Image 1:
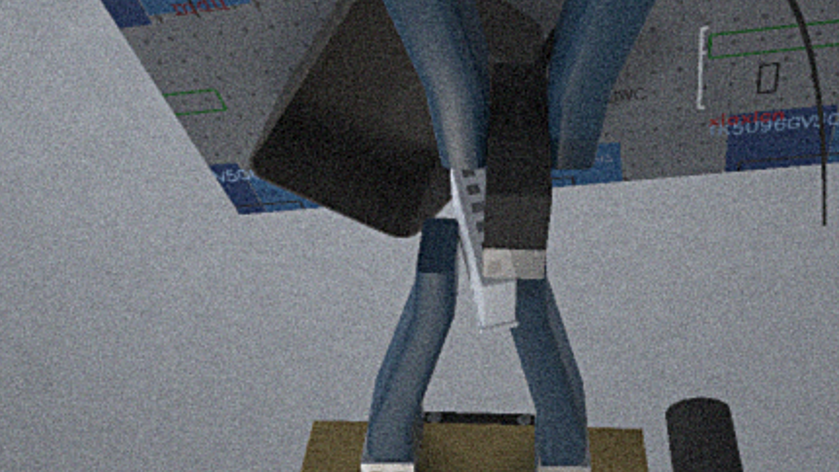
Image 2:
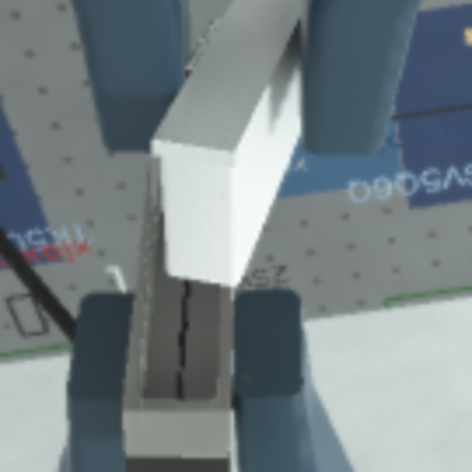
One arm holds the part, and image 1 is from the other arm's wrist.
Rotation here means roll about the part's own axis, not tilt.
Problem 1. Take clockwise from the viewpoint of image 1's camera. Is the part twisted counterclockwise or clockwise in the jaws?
counterclockwise

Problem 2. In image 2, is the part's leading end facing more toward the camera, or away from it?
away

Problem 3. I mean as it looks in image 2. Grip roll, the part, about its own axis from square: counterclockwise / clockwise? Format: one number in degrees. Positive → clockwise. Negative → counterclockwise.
15

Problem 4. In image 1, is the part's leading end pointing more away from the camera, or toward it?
toward
